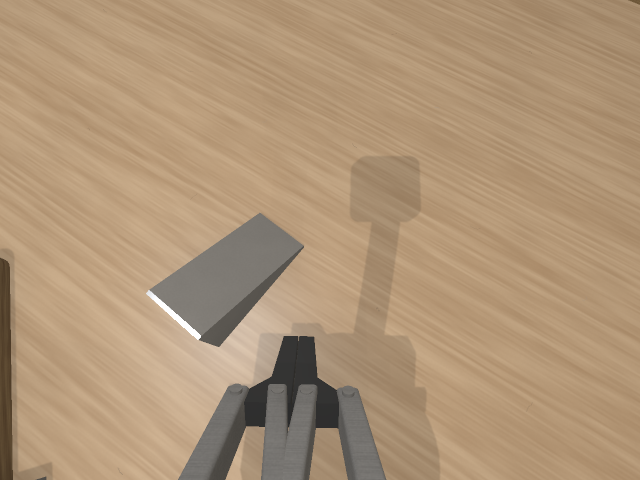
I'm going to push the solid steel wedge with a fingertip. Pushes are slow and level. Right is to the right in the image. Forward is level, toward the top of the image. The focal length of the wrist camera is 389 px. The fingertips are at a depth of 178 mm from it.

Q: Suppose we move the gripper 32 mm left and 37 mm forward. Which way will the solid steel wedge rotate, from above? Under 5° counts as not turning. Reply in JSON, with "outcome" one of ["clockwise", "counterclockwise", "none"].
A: {"outcome": "counterclockwise"}

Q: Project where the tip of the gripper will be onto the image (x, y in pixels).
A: (235, 268)

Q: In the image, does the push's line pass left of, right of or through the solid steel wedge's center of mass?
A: Right of it
